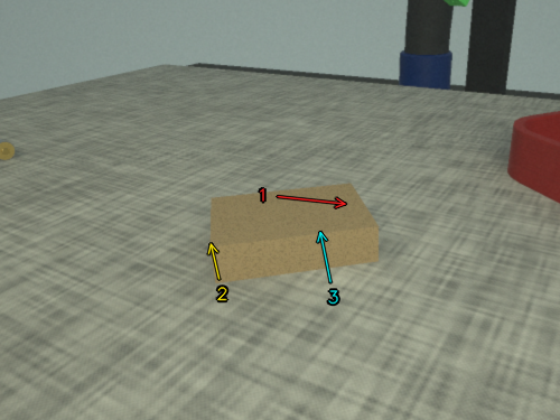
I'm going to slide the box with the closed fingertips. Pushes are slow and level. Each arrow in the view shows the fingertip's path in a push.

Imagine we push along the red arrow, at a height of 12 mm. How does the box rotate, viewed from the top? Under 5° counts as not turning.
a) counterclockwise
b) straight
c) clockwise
c
